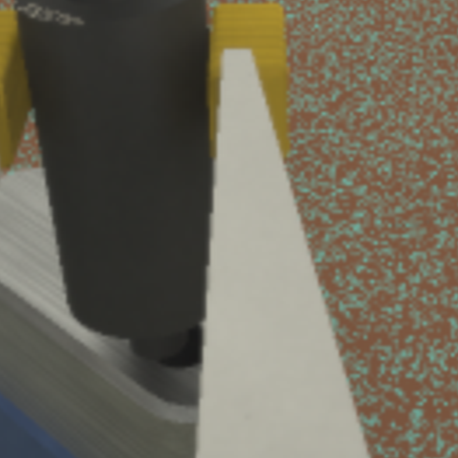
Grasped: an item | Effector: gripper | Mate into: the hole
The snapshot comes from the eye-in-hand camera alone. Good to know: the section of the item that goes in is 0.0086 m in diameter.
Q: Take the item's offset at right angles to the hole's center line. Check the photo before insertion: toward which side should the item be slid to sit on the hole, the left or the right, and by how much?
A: The right, 3.4 mm
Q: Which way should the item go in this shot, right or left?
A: It should go right.
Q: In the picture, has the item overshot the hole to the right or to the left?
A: It has overshot to the left.
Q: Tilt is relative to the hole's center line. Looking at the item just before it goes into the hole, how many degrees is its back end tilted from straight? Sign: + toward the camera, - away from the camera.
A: -3°
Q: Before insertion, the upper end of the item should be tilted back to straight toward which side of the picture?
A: Right
